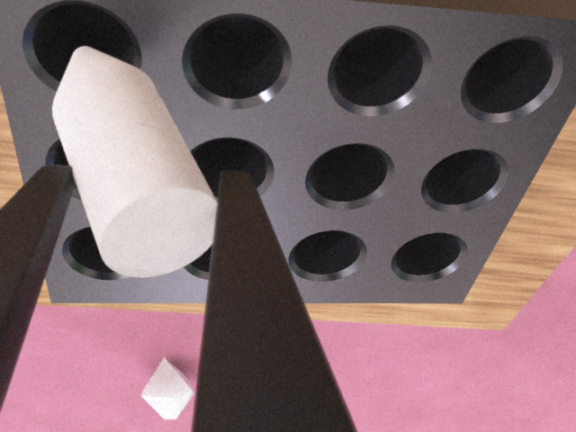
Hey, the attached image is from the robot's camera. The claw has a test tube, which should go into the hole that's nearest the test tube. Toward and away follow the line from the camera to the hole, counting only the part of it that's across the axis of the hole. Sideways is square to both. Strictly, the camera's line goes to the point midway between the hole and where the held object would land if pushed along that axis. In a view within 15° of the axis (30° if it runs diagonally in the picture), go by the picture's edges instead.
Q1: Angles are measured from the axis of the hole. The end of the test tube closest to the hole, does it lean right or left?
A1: It leans left.
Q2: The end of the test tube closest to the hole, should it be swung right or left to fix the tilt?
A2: It should be swung right.
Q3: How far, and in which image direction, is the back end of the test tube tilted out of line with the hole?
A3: 19° to the right
